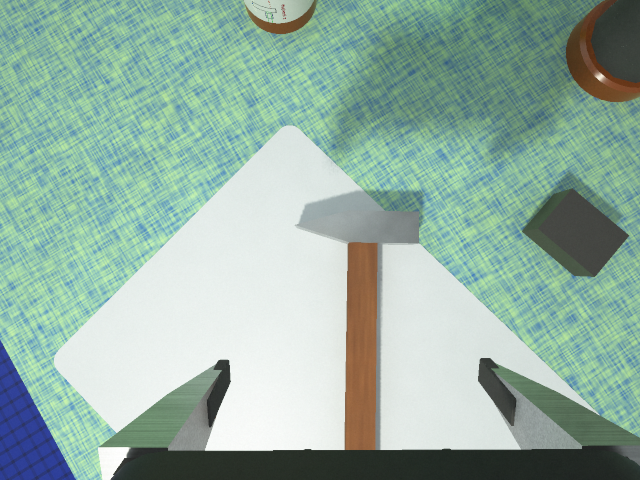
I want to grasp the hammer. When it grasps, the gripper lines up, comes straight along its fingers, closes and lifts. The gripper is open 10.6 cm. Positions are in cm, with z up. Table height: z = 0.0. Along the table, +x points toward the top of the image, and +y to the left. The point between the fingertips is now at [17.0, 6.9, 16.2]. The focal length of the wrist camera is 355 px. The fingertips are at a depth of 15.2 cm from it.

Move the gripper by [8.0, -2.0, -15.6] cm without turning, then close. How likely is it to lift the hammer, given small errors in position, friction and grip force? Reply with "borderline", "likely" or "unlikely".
unlikely

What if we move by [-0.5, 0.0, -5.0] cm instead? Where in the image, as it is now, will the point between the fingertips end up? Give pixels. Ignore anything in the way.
[346, 353]

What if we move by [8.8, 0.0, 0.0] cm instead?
[352, 168]

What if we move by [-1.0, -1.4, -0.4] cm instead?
[386, 390]

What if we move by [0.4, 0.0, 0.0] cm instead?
[353, 360]
